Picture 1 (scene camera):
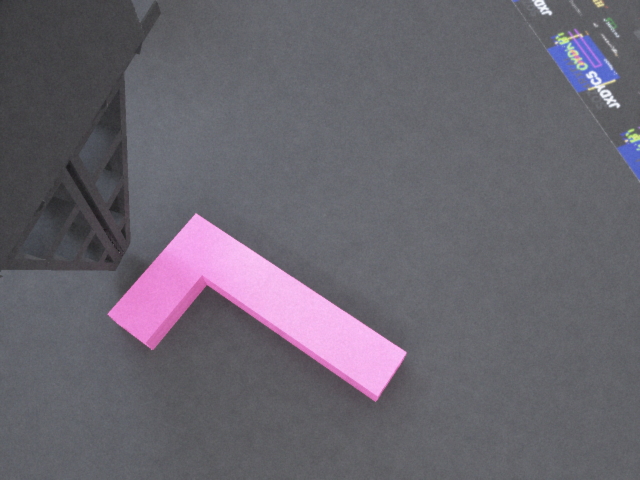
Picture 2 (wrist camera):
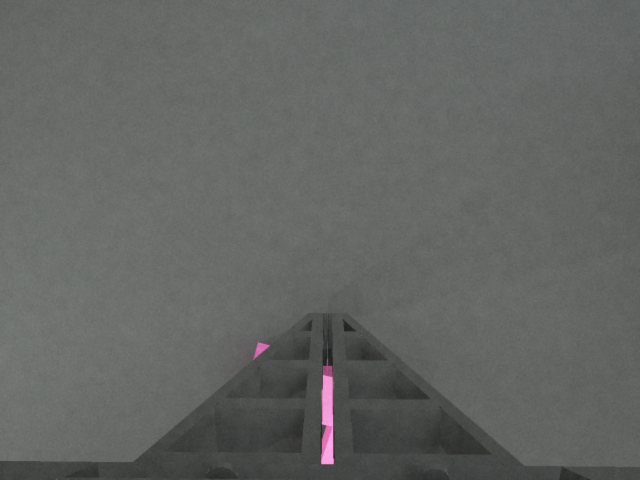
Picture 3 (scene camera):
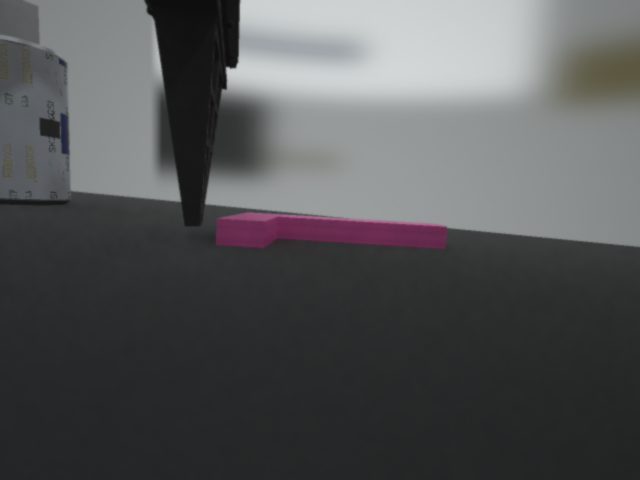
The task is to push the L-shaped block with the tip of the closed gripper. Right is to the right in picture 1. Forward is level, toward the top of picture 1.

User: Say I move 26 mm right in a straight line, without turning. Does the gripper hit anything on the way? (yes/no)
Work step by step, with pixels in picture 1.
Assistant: Path of the gripper's tip: (116, 254) to (184, 253)
Height above the table: 5 mm to 5 mm
After 15 mm, a finger hits the L-shaped block at (148, 269).
Answer: yes
